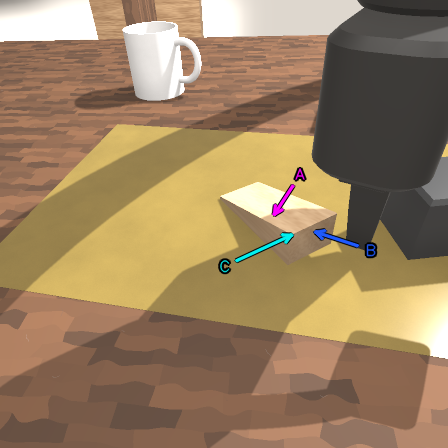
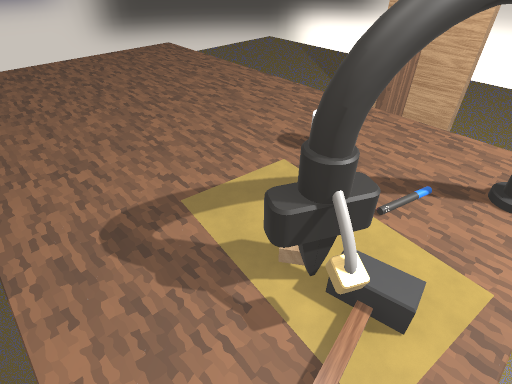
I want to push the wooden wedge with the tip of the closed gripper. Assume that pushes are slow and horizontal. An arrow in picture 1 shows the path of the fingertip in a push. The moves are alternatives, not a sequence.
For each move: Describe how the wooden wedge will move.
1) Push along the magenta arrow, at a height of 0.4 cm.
It slides, and turns counterclockwise by about 25° (seen from above).
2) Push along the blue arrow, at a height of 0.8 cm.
It slides along with almost no turn.
